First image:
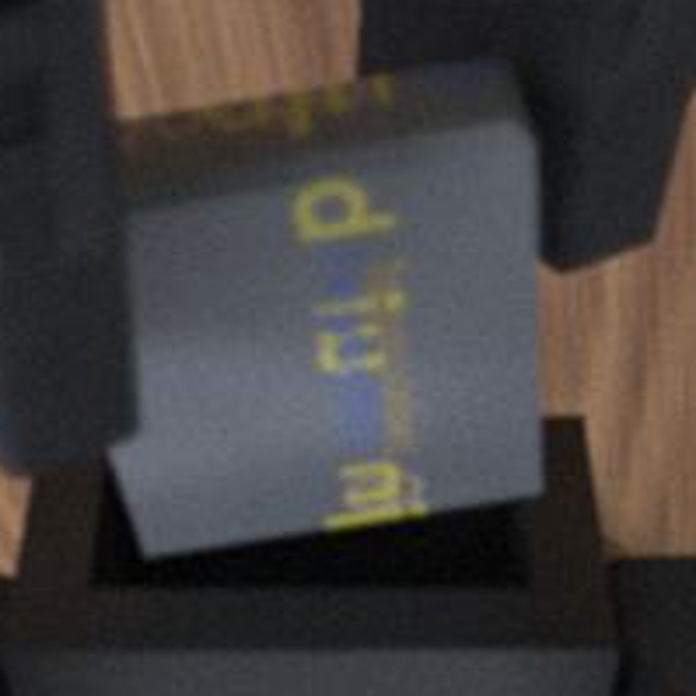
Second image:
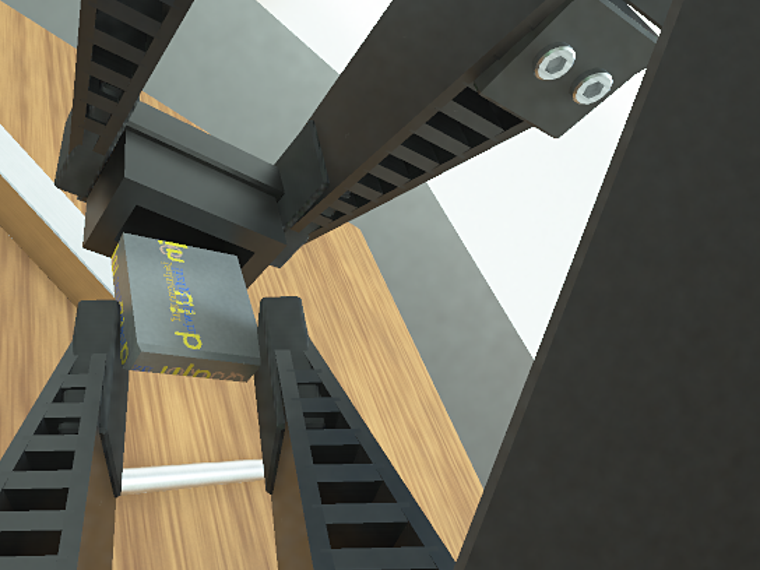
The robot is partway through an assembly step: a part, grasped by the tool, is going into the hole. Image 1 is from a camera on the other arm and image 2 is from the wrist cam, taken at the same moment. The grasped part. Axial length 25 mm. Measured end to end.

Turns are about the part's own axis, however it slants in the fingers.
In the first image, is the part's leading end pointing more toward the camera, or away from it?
away
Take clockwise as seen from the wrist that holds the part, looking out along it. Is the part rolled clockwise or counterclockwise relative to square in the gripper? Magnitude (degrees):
clockwise, 25°
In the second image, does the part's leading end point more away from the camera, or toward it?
away
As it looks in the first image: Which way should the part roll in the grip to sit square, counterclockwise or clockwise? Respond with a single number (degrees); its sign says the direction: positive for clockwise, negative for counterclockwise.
-25
